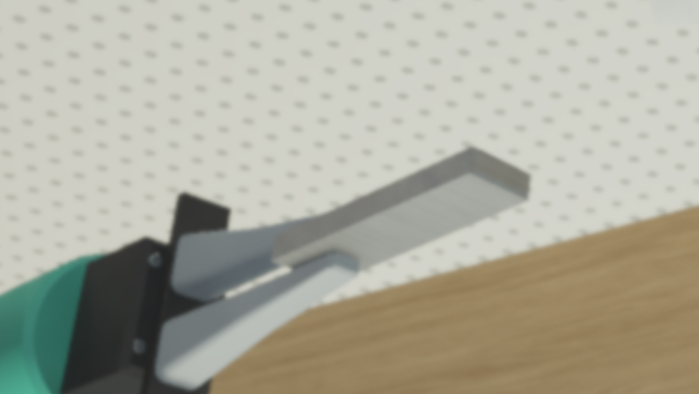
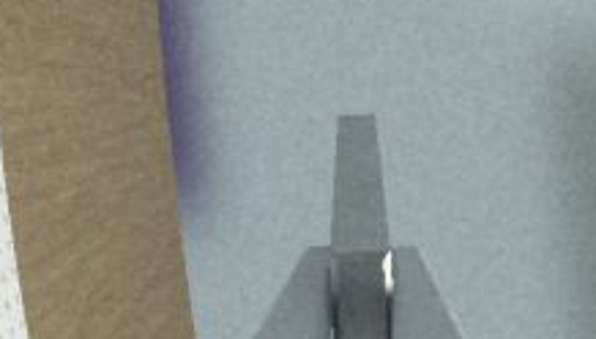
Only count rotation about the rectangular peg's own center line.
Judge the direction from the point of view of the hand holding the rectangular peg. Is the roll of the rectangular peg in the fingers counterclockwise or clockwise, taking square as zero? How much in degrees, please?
counterclockwise, 1.7 degrees
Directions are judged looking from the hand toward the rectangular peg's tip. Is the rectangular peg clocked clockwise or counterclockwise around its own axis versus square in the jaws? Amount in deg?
counterclockwise, 1.7 degrees
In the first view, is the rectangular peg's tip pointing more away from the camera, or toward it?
toward
